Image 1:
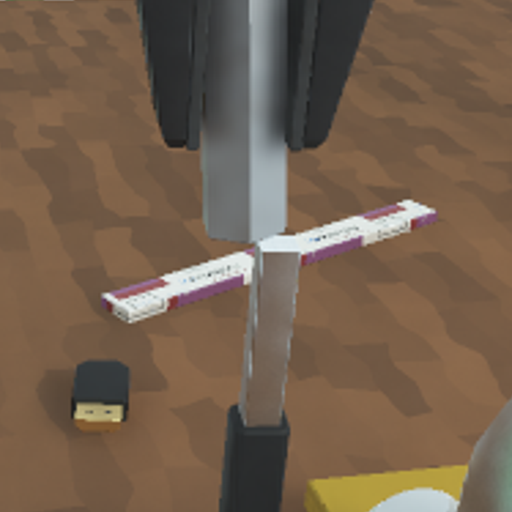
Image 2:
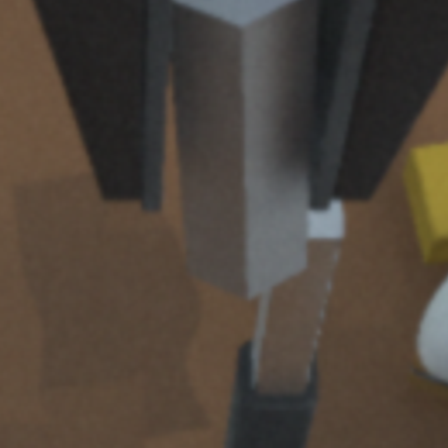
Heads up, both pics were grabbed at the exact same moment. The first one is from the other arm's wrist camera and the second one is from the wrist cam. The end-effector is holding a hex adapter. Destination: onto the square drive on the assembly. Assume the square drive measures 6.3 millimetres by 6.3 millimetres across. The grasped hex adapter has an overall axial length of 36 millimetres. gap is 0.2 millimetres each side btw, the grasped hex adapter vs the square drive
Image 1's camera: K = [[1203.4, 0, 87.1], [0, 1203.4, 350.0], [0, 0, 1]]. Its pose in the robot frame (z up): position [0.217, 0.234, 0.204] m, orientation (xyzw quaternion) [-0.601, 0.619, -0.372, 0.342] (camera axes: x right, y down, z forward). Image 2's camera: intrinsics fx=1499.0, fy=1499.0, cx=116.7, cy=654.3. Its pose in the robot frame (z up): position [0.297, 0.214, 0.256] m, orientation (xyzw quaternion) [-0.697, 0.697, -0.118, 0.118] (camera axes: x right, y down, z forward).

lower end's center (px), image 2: (245, 244)
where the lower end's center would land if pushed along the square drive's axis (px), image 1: (239, 266)
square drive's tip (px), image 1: (278, 243)
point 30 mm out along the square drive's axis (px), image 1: (298, 56)
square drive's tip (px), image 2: (310, 210)
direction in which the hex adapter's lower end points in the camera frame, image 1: [0.07, 0.87, 0.48]

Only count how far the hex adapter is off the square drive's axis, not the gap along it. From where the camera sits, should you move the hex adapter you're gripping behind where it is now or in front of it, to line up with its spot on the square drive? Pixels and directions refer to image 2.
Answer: Behind

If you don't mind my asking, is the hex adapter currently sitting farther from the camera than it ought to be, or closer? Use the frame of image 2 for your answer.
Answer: closer
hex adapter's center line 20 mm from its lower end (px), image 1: (242, 97)
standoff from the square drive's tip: 6.4 mm
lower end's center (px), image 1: (243, 227)
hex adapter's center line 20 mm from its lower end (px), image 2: (242, 103)

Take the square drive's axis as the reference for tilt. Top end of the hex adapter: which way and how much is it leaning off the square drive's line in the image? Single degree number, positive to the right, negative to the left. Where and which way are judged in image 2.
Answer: -5°
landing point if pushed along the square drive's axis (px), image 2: (240, 281)

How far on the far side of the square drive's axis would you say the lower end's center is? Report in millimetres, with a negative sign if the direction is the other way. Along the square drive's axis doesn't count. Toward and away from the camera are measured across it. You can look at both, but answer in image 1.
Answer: -9.8
